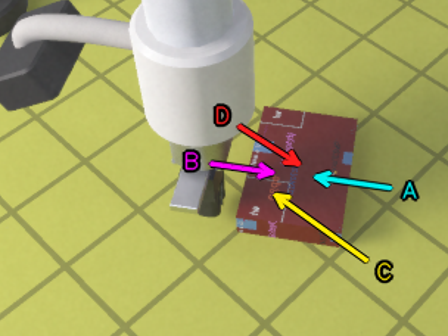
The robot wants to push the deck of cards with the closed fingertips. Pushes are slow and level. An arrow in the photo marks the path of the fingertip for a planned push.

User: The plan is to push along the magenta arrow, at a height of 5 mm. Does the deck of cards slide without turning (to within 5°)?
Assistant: Yes
